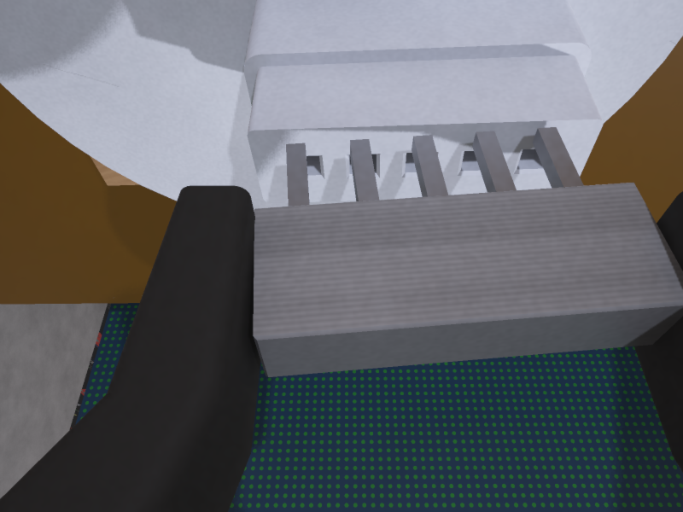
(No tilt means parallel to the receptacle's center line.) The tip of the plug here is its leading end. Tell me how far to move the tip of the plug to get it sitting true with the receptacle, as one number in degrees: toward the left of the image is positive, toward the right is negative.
-5°
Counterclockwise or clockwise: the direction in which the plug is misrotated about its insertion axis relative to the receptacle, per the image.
clockwise
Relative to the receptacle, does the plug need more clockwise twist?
No.
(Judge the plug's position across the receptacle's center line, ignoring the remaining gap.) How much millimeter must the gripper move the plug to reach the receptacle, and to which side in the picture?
0.6 mm to the left
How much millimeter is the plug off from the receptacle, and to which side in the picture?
0.6 mm to the right
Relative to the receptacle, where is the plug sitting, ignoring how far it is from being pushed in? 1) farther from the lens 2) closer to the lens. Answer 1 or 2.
2
